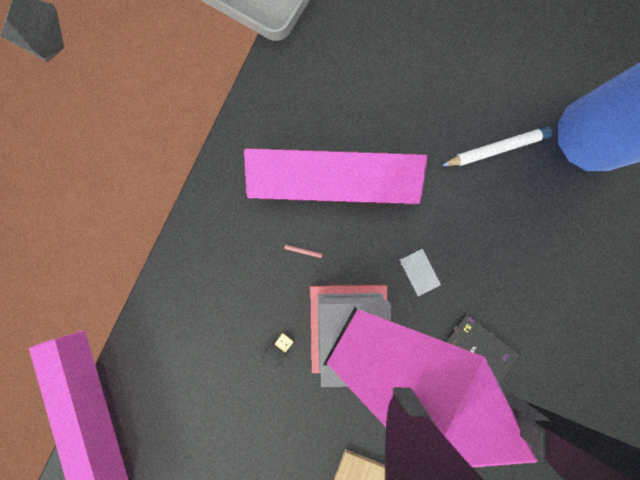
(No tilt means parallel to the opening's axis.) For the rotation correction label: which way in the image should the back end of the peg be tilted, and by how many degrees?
Left, 12°
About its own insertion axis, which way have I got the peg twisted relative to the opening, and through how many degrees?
Clockwise, through 3 degrees.
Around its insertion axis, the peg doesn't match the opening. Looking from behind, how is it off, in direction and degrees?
Clockwise by 3°
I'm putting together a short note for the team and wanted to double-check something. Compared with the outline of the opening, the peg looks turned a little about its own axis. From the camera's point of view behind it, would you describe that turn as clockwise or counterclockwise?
Clockwise
